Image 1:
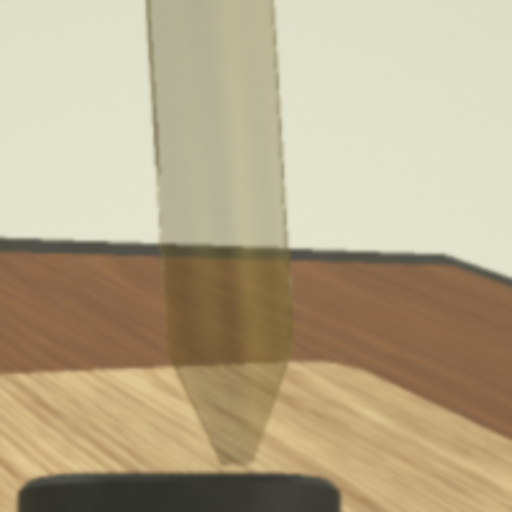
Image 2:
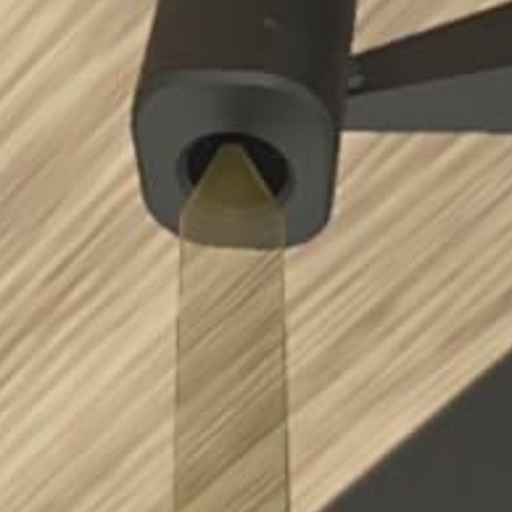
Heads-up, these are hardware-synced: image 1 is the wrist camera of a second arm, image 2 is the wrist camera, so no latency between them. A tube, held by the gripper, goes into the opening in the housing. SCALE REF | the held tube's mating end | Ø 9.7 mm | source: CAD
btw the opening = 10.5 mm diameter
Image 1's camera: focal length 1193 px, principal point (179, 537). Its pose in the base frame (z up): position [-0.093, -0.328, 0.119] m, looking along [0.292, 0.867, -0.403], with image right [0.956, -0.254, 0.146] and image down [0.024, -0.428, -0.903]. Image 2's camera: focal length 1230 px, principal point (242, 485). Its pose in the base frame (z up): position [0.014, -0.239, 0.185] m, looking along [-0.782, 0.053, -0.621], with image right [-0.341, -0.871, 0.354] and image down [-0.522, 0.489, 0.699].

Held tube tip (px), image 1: (237, 464)
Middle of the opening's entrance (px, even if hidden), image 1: (170, 487)
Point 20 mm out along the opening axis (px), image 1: (170, 233)
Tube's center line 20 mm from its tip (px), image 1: (221, 201)
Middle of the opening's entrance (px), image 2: (235, 177)
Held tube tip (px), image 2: (231, 152)
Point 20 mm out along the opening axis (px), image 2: (207, 332)
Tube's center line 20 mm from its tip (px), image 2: (231, 320)
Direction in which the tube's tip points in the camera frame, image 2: [0.00, -0.88, 0.47]
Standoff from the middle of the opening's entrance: 1.8 mm
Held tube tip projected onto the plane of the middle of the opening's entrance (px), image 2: (233, 139)
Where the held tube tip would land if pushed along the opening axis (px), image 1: (237, 487)

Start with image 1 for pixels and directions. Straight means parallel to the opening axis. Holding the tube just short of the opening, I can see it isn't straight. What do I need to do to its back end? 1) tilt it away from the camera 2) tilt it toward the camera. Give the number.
1

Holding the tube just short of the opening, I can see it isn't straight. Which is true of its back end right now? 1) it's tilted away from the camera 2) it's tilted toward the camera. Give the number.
2

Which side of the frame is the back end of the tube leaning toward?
Left

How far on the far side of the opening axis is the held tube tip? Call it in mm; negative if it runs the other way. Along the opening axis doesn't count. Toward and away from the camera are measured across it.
-0.1

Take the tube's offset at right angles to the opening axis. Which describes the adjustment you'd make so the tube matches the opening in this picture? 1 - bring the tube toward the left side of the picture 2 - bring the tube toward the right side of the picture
1

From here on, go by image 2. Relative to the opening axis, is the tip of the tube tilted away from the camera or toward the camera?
Toward

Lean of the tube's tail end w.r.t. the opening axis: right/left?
Right
